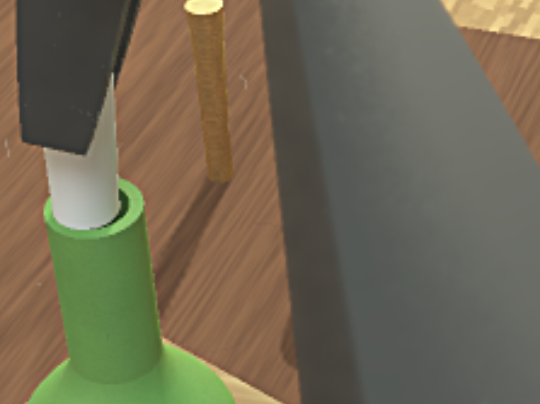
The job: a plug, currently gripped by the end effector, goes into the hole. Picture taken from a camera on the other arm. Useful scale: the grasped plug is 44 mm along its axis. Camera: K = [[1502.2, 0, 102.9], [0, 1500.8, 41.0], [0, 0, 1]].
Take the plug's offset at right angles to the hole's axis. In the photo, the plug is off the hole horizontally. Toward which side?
The left side

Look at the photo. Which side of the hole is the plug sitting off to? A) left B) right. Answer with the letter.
A
